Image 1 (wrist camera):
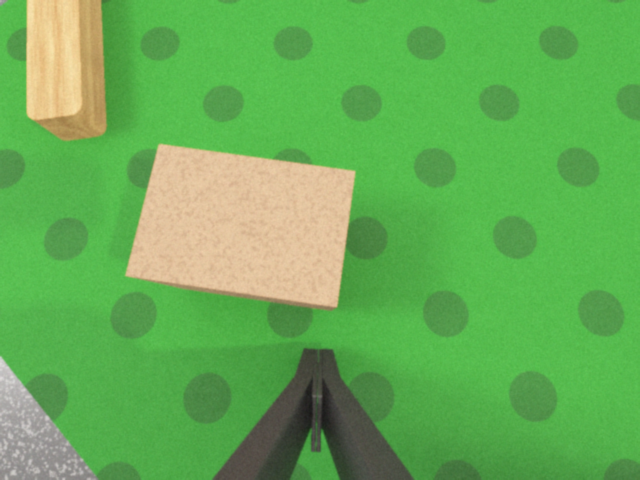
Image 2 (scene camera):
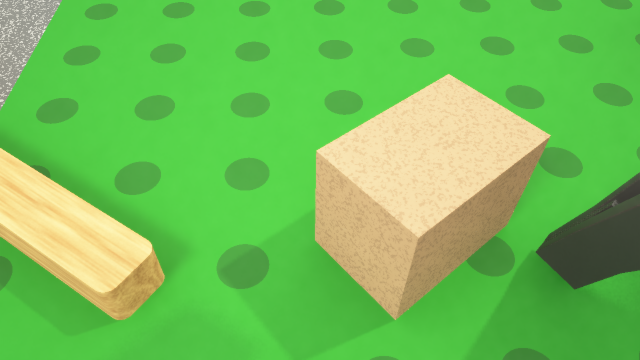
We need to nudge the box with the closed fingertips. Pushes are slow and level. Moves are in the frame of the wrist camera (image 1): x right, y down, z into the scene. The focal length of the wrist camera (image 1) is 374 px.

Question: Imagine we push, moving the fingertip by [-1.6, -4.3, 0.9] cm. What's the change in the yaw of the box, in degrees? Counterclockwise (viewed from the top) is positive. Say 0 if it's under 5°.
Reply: 12

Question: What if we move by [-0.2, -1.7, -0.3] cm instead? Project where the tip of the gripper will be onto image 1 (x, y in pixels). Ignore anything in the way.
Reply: [312, 330]

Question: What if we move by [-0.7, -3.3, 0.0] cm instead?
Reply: [300, 290]

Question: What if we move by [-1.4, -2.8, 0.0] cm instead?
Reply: [283, 303]
